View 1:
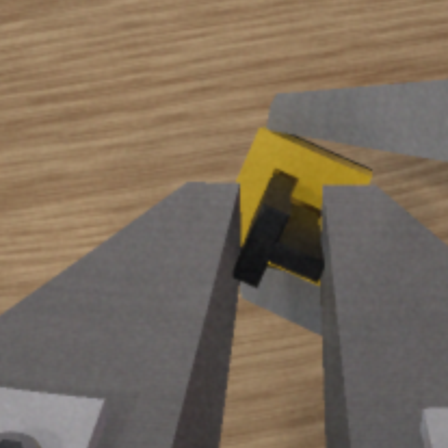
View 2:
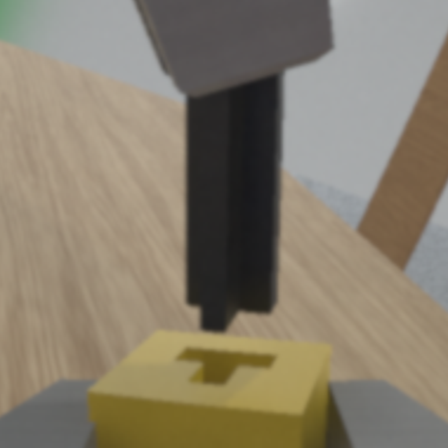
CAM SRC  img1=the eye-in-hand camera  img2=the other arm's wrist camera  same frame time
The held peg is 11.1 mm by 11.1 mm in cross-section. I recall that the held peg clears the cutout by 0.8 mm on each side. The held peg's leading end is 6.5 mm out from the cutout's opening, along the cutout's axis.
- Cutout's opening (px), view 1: (290, 208)
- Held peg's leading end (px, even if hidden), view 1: (288, 209)
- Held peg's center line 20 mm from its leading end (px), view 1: (286, 226)
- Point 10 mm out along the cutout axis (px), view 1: (284, 214)
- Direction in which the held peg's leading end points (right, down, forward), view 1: [0.03, 0.06, 1.00]
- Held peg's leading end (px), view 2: (224, 317)
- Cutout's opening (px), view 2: (219, 366)
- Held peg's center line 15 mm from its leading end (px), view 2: (226, 198)
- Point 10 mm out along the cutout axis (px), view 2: (219, 289)
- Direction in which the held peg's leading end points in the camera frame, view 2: [-0.02, 0.96, 0.29]
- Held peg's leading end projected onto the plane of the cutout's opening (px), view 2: (224, 367)
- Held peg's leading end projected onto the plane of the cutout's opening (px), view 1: (291, 205)
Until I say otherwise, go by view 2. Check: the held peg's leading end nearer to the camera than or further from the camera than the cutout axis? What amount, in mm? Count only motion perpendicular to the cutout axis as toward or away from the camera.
0.2 mm nearer
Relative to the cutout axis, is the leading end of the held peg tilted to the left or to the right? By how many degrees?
0 degrees
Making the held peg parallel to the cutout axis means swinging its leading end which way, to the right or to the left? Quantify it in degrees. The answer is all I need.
0 degrees
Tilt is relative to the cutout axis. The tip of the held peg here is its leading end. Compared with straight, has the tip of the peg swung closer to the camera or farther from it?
farther
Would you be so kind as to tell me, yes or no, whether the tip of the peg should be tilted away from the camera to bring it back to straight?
No
